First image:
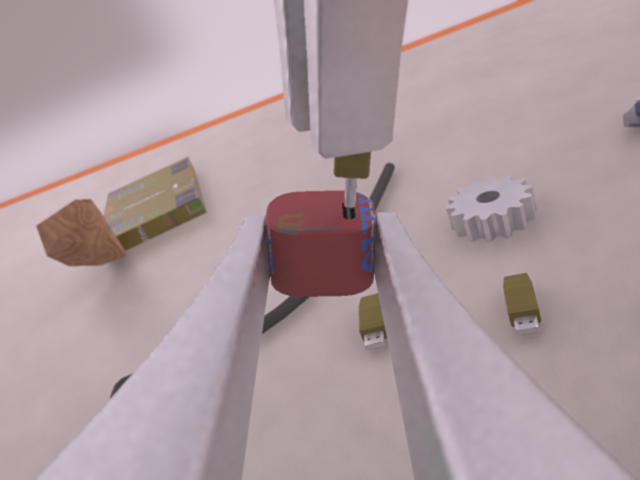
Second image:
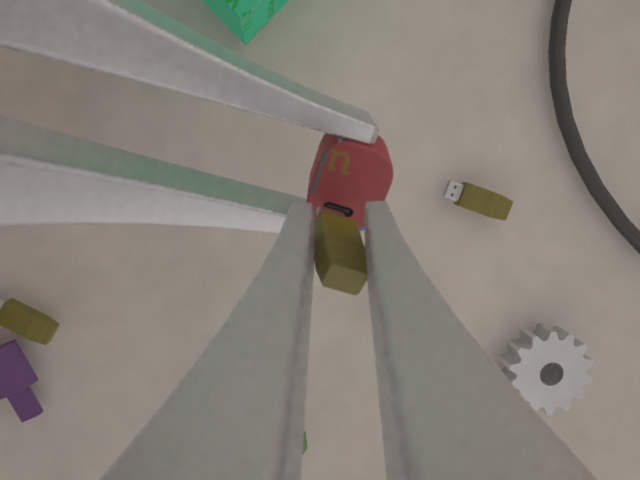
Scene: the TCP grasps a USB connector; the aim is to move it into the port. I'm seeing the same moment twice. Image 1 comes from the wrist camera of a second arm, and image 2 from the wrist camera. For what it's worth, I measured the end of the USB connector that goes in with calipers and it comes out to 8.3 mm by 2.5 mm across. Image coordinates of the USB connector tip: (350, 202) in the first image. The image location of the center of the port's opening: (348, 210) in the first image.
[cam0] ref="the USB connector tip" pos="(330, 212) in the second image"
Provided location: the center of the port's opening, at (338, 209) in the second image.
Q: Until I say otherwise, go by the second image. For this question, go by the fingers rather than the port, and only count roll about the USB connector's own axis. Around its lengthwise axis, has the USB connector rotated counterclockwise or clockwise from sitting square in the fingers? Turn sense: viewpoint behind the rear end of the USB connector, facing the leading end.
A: Clockwise
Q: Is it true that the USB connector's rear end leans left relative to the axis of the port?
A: No
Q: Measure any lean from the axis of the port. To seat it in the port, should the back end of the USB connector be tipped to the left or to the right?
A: left
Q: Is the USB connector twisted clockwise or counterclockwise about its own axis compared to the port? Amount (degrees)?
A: Clockwise, 5°
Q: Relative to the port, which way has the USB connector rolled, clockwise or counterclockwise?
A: Clockwise
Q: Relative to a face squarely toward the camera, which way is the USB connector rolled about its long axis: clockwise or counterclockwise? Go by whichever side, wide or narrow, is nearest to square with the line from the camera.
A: Clockwise
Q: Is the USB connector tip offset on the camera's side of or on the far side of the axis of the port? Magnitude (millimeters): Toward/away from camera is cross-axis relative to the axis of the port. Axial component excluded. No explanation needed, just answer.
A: Camera's side, 0.5 mm
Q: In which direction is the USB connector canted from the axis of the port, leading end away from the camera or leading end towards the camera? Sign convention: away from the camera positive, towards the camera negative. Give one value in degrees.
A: -6
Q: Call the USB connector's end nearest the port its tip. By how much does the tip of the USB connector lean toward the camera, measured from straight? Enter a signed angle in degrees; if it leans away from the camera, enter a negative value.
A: 6°
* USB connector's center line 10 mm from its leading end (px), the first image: (352, 158)
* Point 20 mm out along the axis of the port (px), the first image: (348, 125)
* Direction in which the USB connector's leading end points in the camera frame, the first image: [-0.03, 0.92, 0.39]
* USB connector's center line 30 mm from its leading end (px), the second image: (344, 279)
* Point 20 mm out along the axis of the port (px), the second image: (338, 243)
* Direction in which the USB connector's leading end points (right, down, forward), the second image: [-0.08, -0.54, 0.84]
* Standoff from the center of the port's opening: 3.2 mm
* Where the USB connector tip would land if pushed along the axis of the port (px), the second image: (330, 208)
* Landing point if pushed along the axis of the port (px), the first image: (349, 214)
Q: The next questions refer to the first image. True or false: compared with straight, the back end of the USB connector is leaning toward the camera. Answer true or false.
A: false
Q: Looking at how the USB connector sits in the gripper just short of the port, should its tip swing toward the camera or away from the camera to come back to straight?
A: Its tip should swing 8° away from the camera.
